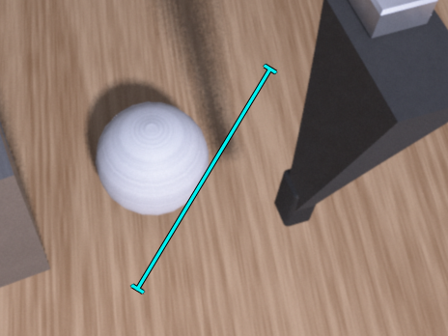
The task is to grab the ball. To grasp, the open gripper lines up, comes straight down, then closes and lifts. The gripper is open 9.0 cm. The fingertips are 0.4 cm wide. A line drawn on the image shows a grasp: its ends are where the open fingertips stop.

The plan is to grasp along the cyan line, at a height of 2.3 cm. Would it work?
No.
